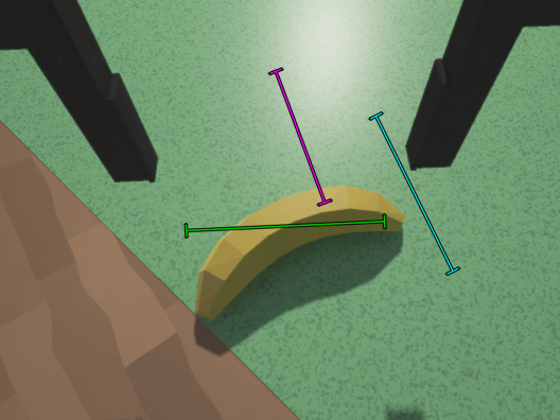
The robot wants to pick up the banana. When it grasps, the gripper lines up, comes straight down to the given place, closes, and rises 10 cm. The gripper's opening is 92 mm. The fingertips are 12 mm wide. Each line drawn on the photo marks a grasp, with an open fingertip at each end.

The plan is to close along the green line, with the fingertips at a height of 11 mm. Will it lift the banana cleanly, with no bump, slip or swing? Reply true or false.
false
